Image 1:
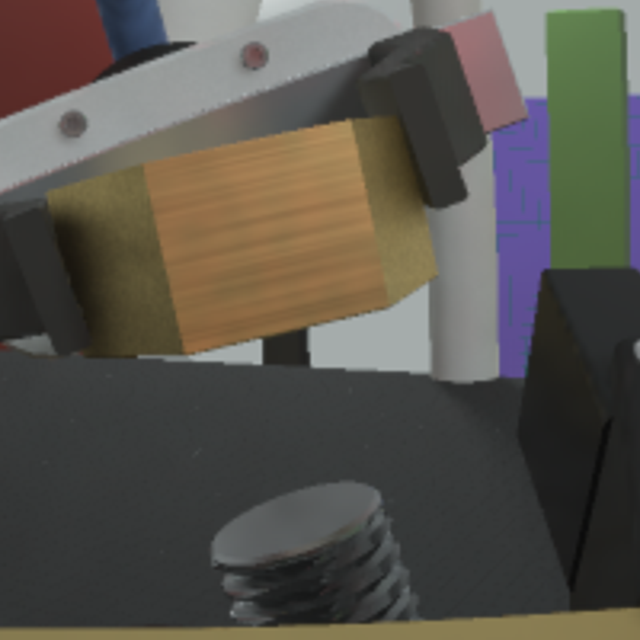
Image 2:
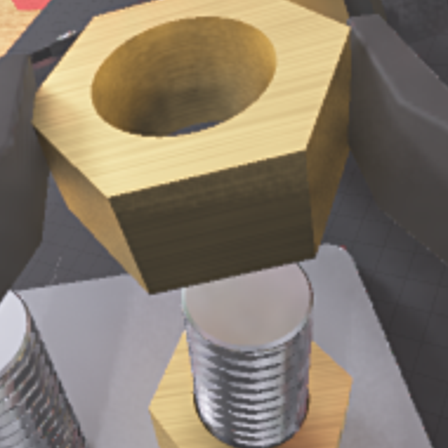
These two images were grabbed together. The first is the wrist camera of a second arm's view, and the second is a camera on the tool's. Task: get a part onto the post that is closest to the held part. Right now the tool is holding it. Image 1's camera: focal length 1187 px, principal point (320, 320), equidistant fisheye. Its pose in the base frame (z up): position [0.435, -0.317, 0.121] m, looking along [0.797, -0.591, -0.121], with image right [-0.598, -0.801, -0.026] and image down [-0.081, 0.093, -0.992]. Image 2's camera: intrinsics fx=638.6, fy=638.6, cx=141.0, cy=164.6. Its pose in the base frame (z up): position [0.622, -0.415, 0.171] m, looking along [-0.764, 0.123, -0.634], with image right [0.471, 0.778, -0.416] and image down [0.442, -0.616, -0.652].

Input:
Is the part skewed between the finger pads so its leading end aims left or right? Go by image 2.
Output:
Right

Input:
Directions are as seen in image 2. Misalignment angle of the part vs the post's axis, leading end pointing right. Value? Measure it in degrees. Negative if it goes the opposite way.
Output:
6

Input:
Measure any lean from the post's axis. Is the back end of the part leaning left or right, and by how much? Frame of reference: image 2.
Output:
Left, 6°

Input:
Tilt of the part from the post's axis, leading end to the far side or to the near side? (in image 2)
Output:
Far side

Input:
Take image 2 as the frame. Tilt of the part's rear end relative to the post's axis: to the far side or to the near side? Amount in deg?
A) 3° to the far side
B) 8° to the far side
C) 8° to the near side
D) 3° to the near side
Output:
D

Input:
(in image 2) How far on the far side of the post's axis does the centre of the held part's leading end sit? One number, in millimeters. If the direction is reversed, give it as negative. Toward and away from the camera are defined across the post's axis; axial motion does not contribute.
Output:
2.7

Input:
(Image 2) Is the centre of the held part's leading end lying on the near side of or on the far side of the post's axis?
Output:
Far side
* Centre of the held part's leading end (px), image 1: (264, 317)
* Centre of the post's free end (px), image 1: (292, 518)
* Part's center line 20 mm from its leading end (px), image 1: (229, 154)
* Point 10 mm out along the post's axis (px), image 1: (267, 447)
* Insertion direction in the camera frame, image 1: [0.31, 0.94, 0.17]
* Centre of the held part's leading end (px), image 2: (207, 176)
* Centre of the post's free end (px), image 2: (246, 291)
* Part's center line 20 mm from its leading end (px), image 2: (181, 73)
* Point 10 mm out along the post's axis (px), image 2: (244, 255)
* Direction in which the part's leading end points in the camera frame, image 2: [0.24, 0.69, 0.69]
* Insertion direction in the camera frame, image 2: [0.13, 0.73, 0.67]
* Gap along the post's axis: 26.1 mm
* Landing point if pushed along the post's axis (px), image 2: (217, 279)
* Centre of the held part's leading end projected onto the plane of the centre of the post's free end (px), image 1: (331, 512)
